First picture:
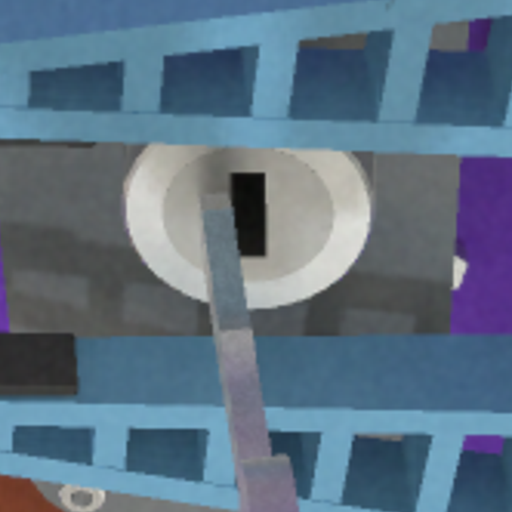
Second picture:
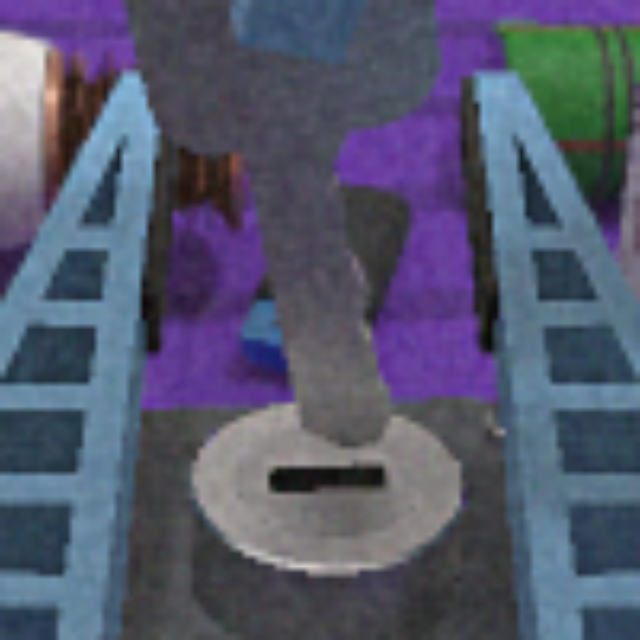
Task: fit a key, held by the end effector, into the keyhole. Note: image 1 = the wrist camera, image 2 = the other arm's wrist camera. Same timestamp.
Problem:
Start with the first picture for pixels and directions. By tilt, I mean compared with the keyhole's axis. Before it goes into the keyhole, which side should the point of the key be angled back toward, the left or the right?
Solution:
It should be angled back toward the right.

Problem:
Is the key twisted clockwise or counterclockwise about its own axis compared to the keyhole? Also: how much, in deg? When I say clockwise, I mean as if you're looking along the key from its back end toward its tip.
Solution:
0.0 degrees

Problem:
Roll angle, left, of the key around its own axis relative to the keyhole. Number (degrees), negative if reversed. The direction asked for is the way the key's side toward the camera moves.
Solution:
0.0

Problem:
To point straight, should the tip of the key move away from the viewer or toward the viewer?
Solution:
away

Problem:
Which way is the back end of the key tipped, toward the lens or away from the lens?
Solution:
Away from the lens

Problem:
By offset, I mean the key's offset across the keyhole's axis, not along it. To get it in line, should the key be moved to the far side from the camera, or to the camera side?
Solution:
To the far side from the camera, 2.6 mm.

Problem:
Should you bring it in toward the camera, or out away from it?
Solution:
Out away from it

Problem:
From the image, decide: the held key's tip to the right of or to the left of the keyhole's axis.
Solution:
Left

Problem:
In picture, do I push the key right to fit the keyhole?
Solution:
Yes
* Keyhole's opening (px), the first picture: (248, 215)
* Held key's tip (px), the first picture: (213, 204)
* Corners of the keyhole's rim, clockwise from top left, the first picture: (229, 172), (265, 172), (266, 257), (231, 257)
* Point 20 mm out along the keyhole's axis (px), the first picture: (242, 375)
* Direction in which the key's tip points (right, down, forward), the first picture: [-0.14, -0.85, 0.50]
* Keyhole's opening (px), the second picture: (328, 479)
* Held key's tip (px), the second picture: (359, 434)
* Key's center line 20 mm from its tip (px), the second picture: (323, 239)
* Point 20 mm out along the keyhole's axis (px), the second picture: (338, 254)
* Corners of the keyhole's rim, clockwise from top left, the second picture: (267, 469), (383, 464), (389, 488), (271, 493)
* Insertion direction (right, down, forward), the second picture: [-0.04, 0.89, 0.46]
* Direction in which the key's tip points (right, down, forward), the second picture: [0.14, 0.79, 0.60]
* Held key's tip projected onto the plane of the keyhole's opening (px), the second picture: (358, 455)
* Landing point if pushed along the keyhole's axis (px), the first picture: (213, 189)
